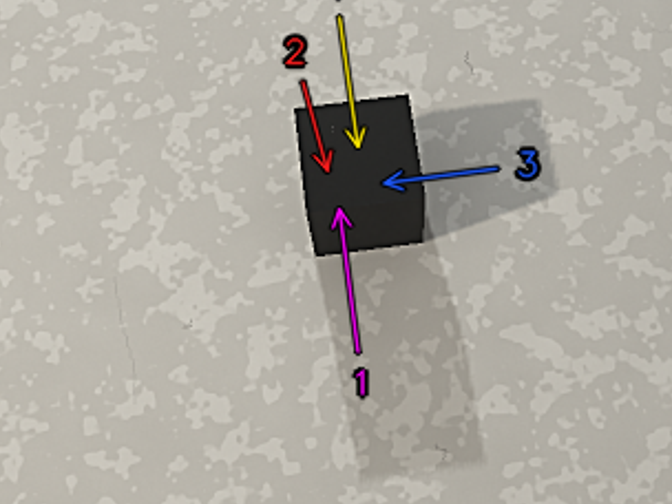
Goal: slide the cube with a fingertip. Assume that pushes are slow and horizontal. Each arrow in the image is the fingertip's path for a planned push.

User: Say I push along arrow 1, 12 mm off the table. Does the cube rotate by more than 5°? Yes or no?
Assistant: Yes
